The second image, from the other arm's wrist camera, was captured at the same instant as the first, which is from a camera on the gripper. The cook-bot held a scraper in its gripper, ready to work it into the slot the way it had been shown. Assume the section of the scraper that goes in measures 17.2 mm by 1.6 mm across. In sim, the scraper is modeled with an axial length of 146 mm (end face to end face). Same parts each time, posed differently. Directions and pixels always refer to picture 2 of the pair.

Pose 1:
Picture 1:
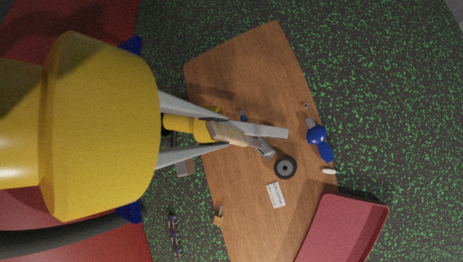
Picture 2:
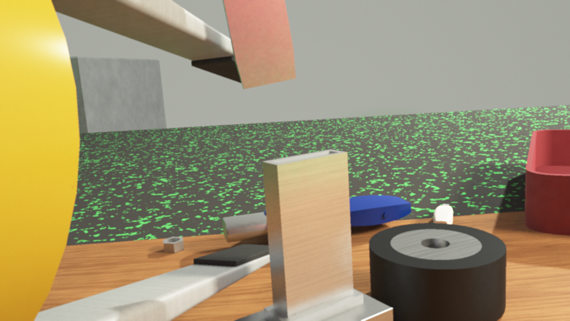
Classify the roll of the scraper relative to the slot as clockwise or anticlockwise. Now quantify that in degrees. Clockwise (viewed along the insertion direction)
clockwise, 15.2°
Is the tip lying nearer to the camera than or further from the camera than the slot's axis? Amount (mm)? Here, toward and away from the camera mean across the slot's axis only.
further, 9 mm
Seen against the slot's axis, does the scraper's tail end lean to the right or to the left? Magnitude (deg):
left, 6.7°
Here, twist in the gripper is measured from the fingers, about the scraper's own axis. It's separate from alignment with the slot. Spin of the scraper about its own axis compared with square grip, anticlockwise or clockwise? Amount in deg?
anticlockwise, 31.5°
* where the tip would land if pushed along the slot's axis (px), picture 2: [274, 153]

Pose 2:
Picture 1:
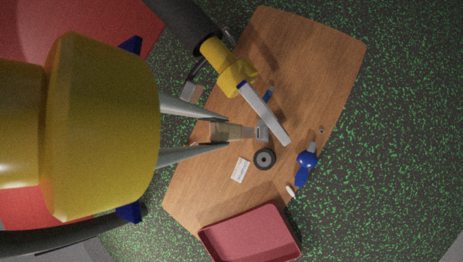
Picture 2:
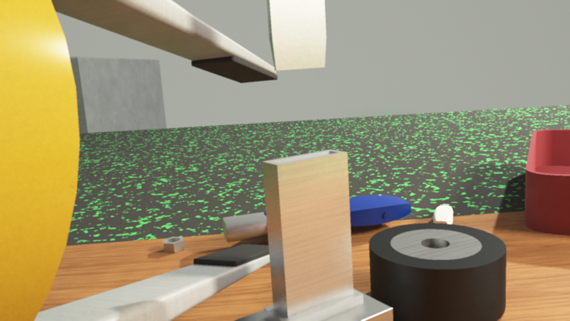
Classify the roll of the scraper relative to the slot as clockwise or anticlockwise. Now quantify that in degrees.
0.0°
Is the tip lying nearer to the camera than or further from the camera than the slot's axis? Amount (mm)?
0 mm
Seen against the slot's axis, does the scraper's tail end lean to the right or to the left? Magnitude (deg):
0.0°
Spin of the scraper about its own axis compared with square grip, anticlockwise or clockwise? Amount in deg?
0.0°
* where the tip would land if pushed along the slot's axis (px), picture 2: [305, 156]

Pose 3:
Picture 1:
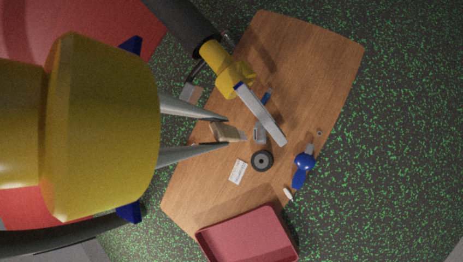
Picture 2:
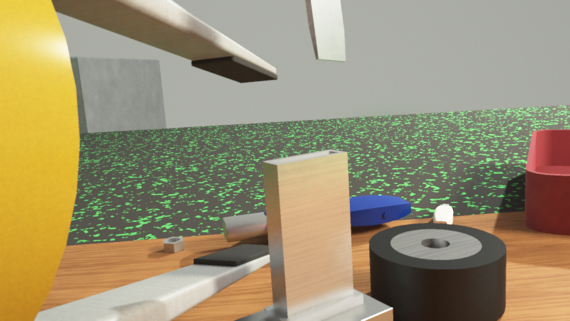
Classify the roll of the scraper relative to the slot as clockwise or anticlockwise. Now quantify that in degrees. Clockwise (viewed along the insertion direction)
anticlockwise, 26.4°
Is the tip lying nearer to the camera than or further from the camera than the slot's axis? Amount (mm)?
nearer, 5 mm
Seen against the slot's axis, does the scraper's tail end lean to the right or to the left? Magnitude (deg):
left, 4.6°
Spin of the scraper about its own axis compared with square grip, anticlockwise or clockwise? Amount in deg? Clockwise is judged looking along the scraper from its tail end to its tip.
anticlockwise, 26.2°
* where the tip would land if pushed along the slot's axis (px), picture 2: [336, 158]
